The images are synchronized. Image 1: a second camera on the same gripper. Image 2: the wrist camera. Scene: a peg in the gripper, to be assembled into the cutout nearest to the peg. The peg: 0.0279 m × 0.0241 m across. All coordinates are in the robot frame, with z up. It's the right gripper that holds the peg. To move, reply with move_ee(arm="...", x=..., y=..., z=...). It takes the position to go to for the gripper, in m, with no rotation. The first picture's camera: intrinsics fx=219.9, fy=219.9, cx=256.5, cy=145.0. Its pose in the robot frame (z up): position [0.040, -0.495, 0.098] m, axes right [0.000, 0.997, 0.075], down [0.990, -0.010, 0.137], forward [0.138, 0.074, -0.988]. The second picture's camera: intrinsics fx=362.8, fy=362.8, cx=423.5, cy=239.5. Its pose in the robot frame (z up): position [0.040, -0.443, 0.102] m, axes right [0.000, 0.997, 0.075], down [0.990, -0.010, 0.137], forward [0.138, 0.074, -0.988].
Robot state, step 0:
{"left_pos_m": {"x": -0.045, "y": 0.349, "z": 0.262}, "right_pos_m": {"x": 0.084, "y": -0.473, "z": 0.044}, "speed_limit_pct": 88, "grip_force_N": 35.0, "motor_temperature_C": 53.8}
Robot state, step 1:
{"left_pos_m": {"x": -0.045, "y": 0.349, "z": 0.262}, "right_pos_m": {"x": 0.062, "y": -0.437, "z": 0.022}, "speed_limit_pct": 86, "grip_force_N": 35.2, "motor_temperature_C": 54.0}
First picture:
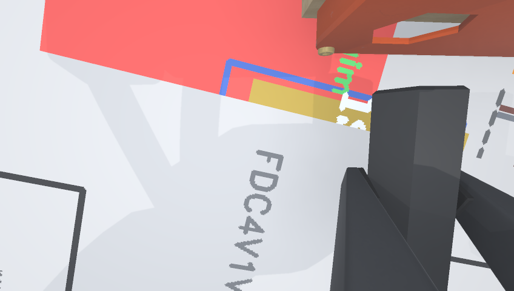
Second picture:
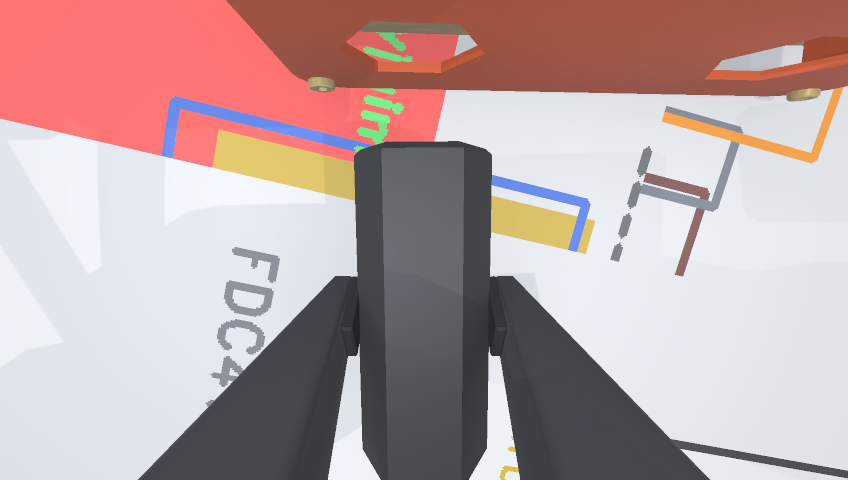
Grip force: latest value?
35.2 N
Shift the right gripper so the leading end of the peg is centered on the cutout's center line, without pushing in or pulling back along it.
move_ee(arm="right", x=0.062, y=-0.439, z=0.023)
